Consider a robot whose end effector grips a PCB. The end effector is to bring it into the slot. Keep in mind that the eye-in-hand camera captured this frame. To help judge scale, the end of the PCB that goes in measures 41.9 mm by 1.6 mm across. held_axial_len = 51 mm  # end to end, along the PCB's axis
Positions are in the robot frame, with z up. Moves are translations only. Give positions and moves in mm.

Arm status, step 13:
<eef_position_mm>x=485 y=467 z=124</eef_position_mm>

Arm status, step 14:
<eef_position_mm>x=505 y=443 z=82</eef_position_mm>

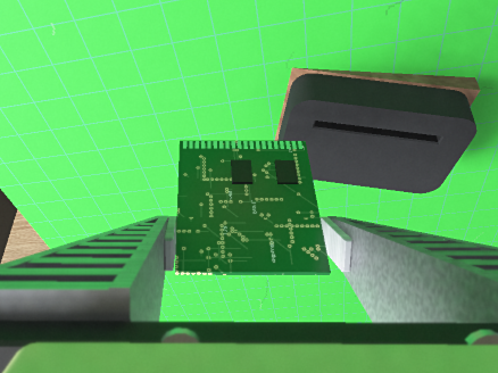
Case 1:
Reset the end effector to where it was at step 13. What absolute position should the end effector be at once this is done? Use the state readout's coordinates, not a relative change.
x=485 y=467 z=124
